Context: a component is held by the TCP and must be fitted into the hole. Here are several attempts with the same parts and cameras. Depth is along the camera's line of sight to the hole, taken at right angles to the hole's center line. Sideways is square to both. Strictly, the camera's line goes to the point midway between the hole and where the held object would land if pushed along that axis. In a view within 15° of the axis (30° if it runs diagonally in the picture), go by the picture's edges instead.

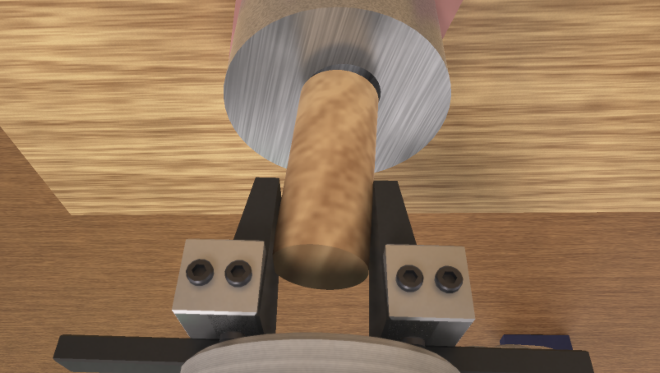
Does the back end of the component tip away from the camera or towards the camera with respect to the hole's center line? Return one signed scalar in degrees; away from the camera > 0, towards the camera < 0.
1.6
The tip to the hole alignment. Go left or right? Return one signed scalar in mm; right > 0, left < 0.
1
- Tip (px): (339, 100)
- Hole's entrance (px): (342, 94)
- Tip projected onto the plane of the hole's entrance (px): (339, 87)
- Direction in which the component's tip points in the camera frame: [0.11, -0.82, 0.56]

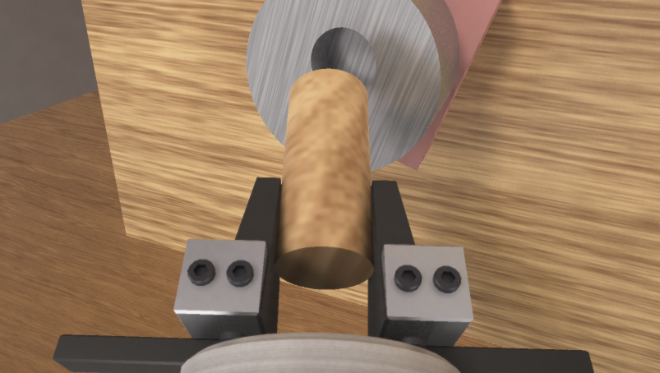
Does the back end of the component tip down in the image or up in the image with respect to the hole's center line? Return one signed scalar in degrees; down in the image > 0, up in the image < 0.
27.9
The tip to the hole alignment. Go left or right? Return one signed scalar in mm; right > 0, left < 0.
-6
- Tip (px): (328, 98)
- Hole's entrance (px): (342, 63)
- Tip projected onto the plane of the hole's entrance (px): (356, 77)
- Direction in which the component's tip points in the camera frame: [0.03, -0.83, 0.56]

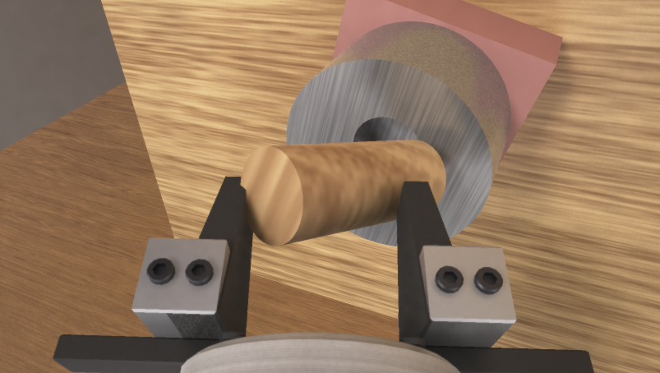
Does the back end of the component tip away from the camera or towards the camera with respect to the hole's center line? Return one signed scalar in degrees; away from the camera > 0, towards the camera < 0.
-11.6
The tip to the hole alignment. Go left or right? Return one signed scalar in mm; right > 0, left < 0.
-12
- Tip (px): (413, 177)
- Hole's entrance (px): (386, 150)
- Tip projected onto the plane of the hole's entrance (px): (421, 163)
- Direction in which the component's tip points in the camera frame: [0.72, -0.10, 0.68]

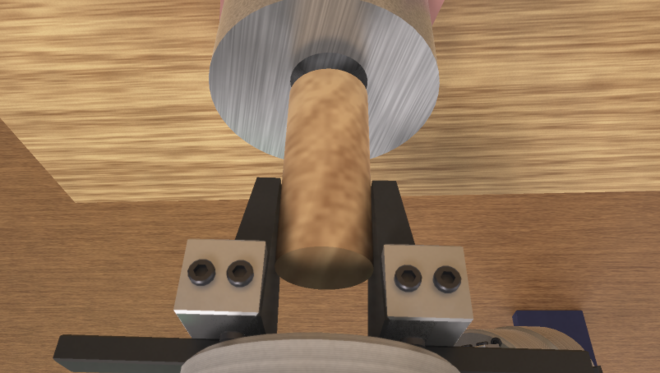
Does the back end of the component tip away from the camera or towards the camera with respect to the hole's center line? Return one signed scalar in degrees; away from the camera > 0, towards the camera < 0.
0.0
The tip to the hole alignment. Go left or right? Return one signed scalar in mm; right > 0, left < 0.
0
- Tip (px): (328, 98)
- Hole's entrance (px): (328, 83)
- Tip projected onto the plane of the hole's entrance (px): (328, 83)
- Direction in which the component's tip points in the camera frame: [0.03, -0.83, 0.56]

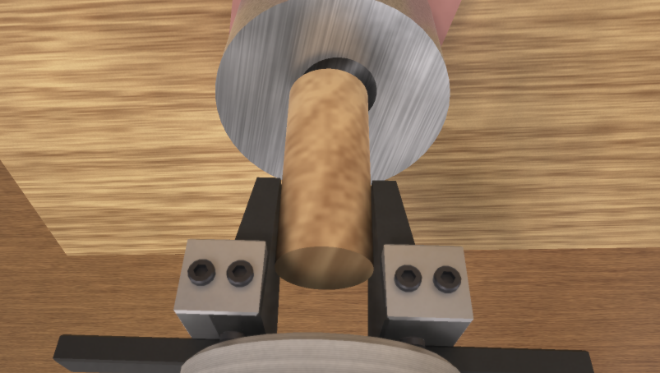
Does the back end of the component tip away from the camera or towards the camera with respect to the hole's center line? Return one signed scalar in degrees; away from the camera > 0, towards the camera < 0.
10.5
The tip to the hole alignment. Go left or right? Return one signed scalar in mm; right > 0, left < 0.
3
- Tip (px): (328, 98)
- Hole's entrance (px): (337, 92)
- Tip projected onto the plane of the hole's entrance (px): (328, 94)
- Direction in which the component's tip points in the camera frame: [0.03, -0.83, 0.56]

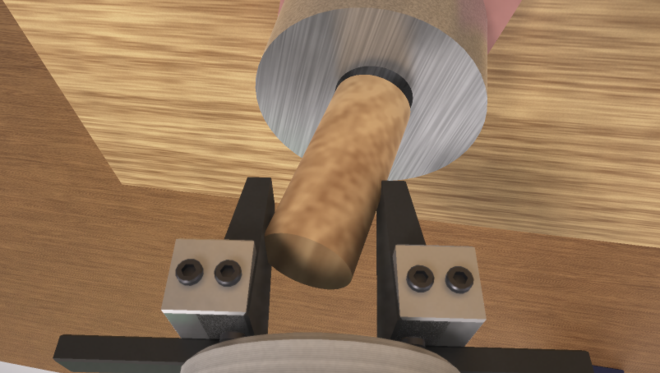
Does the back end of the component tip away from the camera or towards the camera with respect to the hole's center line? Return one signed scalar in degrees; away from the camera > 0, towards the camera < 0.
-0.4
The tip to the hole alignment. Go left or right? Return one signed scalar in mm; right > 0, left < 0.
0
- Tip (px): (371, 106)
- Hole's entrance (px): (373, 97)
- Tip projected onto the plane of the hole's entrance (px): (373, 97)
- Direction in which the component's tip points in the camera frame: [0.34, -0.76, 0.55]

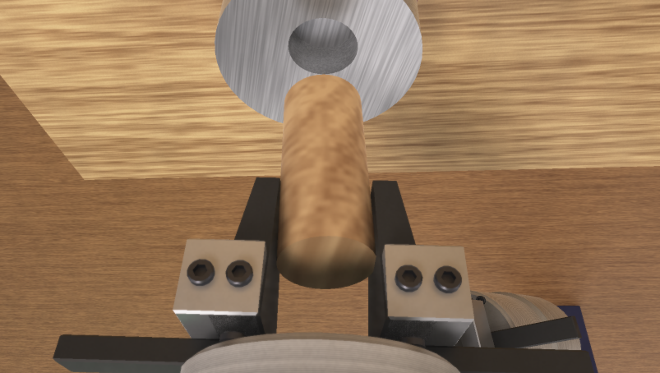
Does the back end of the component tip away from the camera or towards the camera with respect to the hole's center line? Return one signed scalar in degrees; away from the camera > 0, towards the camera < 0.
-5.5
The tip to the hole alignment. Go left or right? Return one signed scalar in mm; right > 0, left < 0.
-1
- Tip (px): (322, 106)
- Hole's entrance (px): (323, 47)
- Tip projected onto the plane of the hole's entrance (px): (324, 43)
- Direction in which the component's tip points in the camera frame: [-0.01, -0.77, 0.63]

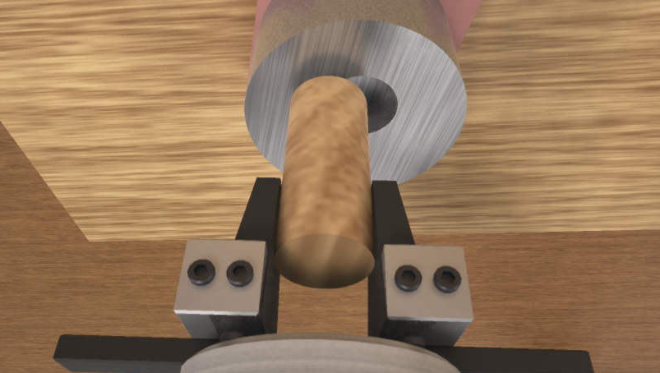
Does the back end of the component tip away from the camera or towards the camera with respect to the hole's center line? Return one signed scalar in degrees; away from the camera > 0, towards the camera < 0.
-0.1
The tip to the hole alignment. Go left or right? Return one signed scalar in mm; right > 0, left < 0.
10
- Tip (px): (328, 107)
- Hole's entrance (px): (360, 106)
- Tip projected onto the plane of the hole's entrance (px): (328, 96)
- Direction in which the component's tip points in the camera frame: [0.03, -0.76, 0.65]
